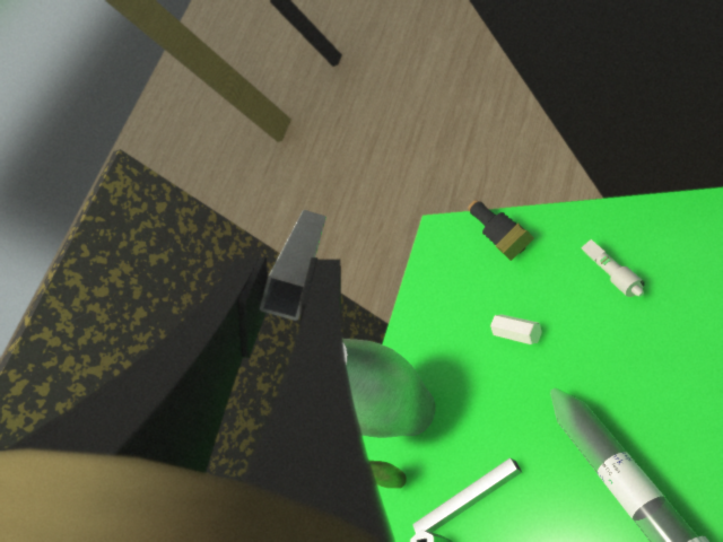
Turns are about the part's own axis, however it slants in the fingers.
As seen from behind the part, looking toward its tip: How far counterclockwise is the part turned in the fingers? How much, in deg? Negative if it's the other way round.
-16
